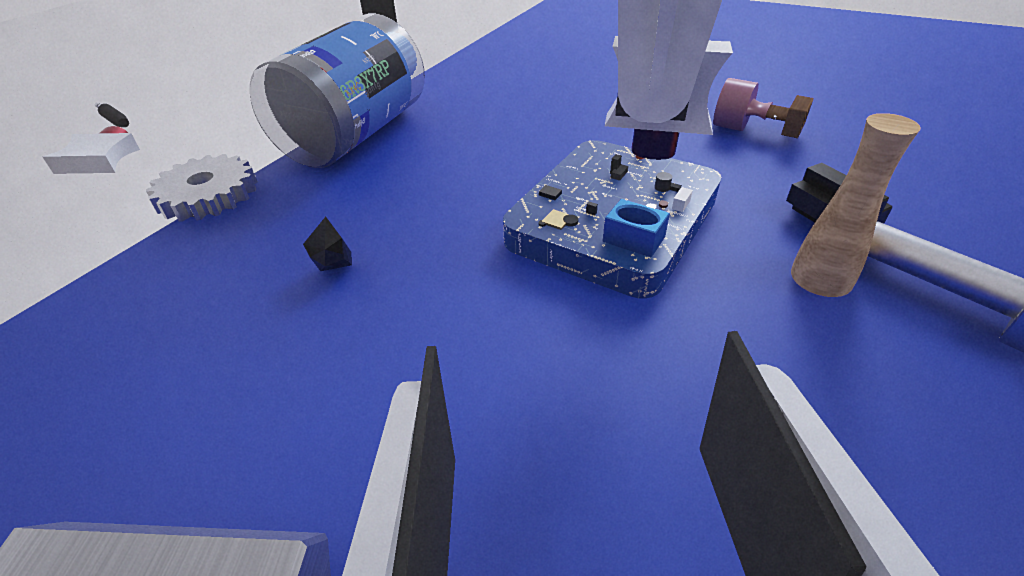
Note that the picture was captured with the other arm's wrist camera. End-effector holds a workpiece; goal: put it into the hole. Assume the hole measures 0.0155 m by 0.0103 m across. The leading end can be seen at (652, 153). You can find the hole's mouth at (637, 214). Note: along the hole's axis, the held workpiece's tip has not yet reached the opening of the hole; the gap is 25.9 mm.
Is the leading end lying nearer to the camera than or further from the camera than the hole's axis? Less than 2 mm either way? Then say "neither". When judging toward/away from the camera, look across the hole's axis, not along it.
neither
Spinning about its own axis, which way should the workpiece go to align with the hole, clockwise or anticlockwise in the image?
It should go clockwise.
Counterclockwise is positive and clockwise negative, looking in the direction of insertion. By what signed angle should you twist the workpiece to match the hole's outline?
-19°
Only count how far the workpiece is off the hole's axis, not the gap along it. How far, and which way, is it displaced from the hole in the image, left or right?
2 mm right
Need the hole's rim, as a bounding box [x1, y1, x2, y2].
[617, 205, 658, 223]
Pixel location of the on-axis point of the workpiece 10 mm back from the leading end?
(657, 125)
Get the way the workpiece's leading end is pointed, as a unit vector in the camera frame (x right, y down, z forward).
[0.02, 0.76, 0.65]
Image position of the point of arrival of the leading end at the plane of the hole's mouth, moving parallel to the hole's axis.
(642, 216)
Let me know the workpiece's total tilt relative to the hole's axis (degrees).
2 deg
